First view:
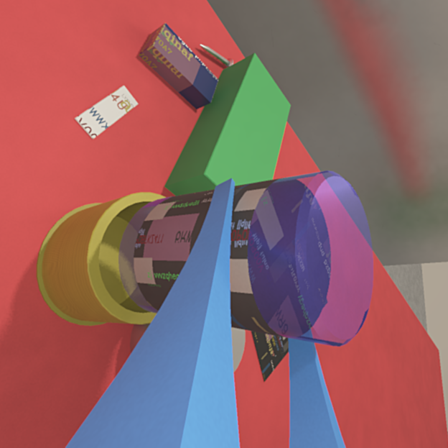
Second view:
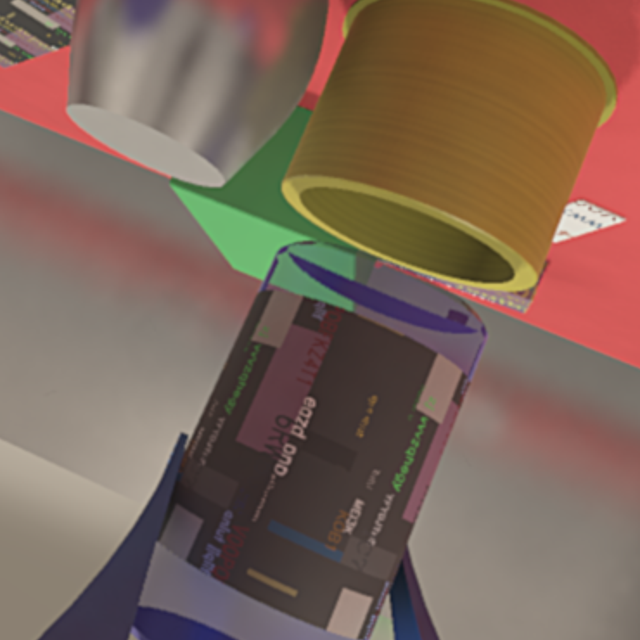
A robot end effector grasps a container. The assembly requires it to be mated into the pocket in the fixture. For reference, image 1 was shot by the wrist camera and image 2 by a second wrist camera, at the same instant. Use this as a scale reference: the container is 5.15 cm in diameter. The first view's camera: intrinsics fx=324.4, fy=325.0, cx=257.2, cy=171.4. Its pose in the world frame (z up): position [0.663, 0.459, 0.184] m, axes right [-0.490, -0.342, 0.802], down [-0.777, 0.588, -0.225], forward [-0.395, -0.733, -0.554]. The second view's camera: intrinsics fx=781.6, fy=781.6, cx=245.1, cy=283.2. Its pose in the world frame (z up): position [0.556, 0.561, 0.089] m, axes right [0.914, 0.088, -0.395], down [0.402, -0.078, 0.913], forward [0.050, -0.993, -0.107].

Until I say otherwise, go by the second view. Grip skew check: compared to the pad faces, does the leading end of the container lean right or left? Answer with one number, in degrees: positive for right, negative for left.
+1.7
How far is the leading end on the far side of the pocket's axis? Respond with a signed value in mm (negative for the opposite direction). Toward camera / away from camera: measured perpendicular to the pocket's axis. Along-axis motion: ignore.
-0.6
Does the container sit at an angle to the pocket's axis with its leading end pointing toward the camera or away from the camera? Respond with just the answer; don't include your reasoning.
Away
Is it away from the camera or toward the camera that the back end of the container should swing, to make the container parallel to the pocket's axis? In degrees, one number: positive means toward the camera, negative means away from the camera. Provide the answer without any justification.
-5.1
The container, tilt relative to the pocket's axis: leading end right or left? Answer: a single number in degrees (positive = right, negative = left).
+0.7
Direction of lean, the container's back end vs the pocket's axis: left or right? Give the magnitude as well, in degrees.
0.7° left
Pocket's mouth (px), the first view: [151, 254]
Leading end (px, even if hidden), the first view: [168, 253]
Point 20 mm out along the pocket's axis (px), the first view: [178, 250]
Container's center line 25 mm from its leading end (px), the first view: [205, 253]
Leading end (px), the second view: [381, 289]
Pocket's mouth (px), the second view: [403, 237]
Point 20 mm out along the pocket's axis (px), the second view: [370, 316]
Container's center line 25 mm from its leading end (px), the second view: [339, 388]
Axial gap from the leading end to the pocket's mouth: 13.3 mm
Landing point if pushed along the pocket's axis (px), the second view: [403, 237]
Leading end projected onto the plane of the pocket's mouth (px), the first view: [150, 255]
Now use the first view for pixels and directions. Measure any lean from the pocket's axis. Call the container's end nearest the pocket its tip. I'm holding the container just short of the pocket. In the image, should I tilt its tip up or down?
Down
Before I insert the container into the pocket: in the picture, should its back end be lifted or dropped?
Lifted
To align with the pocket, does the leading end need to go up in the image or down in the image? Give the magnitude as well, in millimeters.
0.5 mm up
